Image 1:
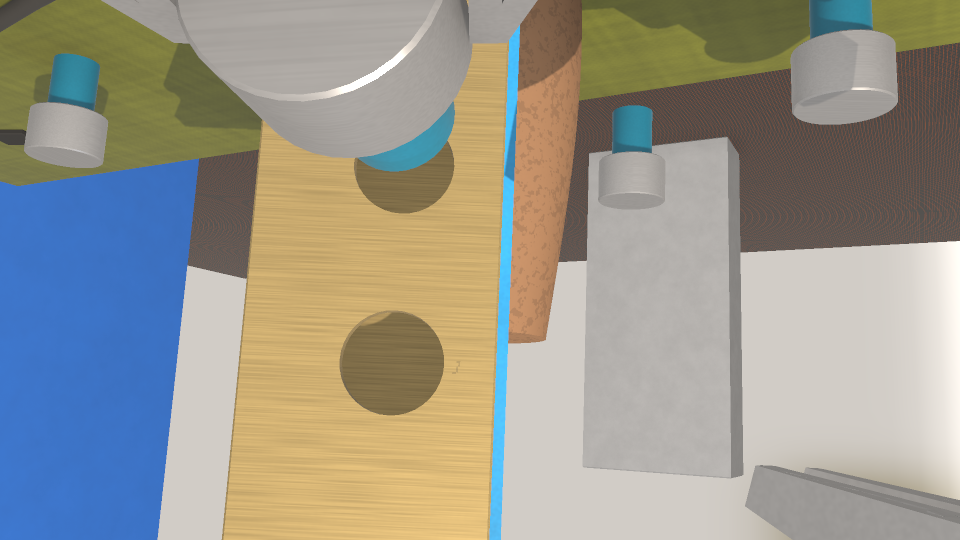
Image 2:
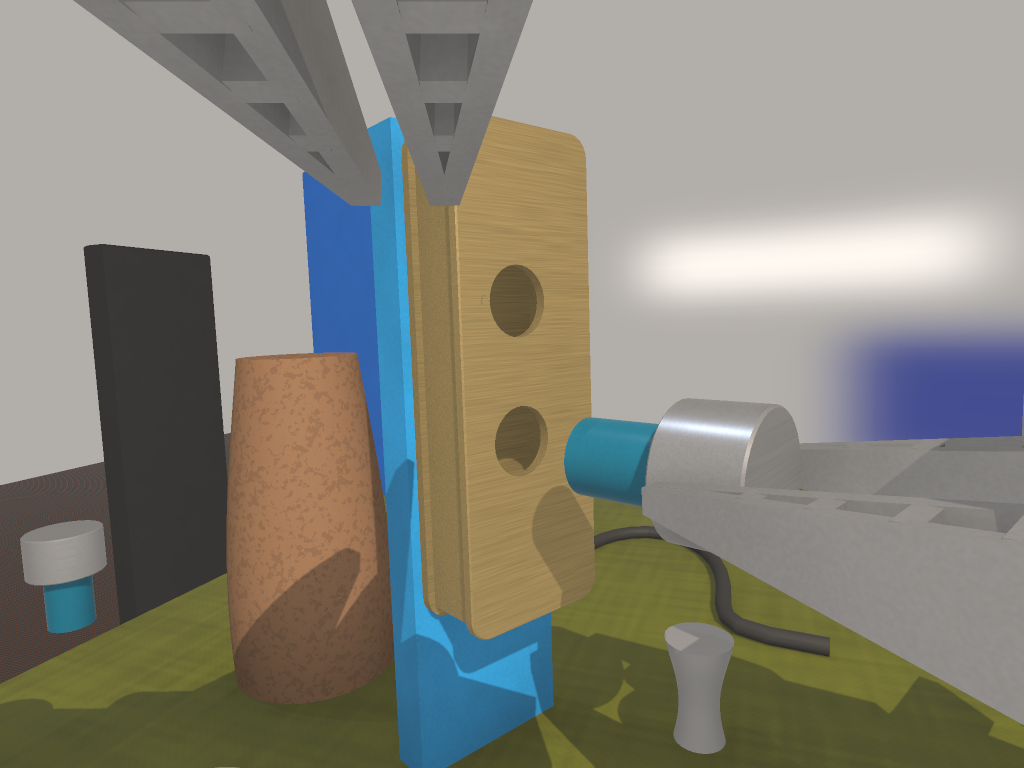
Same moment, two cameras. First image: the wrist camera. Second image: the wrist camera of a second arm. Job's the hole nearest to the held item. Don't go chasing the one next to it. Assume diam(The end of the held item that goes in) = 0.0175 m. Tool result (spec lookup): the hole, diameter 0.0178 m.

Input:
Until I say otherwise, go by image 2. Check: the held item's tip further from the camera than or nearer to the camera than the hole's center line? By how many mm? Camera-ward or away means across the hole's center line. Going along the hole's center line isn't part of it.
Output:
0.8 mm nearer

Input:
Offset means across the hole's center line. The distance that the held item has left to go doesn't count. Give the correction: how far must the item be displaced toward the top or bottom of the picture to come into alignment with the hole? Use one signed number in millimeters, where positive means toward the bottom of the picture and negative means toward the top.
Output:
-0.7 mm

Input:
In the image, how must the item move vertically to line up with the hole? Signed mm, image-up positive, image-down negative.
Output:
+0.7 mm

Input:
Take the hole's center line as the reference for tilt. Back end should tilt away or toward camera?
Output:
toward
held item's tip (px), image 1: [397, 115]
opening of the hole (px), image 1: [404, 164]
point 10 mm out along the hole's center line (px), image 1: [398, 146]
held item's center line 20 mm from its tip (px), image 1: [362, 56]
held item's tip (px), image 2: [587, 456]
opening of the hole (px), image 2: [522, 441]
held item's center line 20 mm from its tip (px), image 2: [668, 468]
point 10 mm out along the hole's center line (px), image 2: [550, 446]
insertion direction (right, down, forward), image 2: [-0.65, -0.05, 0.76]
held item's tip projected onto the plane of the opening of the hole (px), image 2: [519, 443]
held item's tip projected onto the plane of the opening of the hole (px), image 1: [409, 162]

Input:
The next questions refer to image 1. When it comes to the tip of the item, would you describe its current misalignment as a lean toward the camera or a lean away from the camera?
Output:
Toward

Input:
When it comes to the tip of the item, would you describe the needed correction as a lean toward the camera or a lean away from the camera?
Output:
Away

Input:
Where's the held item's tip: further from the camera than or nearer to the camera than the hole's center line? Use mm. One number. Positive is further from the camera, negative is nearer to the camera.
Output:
0.1
